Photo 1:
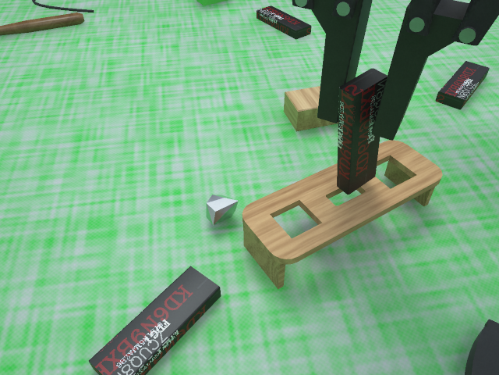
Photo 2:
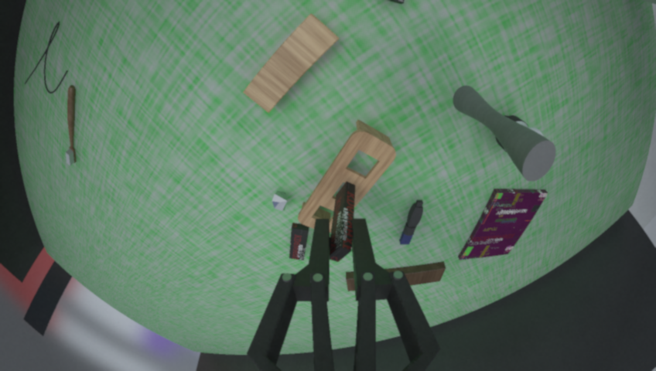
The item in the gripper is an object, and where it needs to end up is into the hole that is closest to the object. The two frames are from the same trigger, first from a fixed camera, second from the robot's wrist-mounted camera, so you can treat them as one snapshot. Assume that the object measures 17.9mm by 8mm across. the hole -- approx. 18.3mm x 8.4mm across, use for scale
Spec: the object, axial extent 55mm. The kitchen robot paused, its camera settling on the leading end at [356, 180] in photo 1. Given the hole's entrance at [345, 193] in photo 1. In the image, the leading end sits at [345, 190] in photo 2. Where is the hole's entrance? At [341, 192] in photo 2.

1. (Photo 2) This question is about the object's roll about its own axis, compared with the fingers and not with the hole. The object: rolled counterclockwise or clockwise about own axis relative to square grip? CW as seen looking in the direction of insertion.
clockwise
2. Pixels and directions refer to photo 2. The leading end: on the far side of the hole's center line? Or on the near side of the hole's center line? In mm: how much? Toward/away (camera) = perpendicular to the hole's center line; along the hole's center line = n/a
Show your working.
Photo 2: leading end at [345, 190], hole at [341, 192]
Photo 1: leading end at [356, 180], hole at [345, 193]
Let g be the gap along the axis, d the offset away from photo 2's camera, and s the offset to the right in photo 2
s ≈ 2.7 mm
In photo 2 it looks -1.2 mm out along the axis: 0.63 g + 0.78 d - 0.01 s = -1.2
In photo 1 it looks 6.8 mm out along the axis: 0.72 g - 0.68 d - 0.1 s = 6.8
Solving: g = 4.8 mm, d = -5.4 mm
Answer: 5.4 mm to the near side
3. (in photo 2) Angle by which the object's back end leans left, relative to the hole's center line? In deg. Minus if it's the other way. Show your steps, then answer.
Leading end at [345, 190]
50 mm back along its center line: [339, 248]
If it were straight, that would be at [346, 243]
The difference has a component of 7.4 px left
At about 1.66 px/mm, that's 7.4 / 1.66 = 4.5 mm
Its back end leans asin(4.5 / 50) = 5° that way, so its leading end points right
Answer: 5
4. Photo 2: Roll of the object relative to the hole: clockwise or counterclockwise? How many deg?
3 deg counterclockwise
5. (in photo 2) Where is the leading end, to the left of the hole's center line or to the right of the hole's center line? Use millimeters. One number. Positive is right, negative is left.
2.7
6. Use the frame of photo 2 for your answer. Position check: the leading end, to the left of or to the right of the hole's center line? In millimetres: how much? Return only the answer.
2.7 mm right
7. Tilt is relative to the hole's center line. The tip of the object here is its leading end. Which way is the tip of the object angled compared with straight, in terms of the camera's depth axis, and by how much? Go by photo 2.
Toward the camera, 6°
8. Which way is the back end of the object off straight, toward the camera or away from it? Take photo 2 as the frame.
Away from the camera, by 6°.
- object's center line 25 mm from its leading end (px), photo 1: [359, 140]
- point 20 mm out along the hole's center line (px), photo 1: [352, 161]
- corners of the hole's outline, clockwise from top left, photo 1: [324, 195], [354, 181], [366, 191], [336, 206]
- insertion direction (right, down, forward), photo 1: [0.00, 0.72, 0.70]
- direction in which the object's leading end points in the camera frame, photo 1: [0.13, 0.67, 0.73]
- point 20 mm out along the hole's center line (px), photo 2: [342, 209]
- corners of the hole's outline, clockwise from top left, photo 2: [343, 181], [352, 186], [340, 201], [331, 197]
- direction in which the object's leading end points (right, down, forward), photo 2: [0.12, -0.69, 0.71]
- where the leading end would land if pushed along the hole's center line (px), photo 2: [345, 186]
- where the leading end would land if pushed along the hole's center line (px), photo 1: [354, 188]
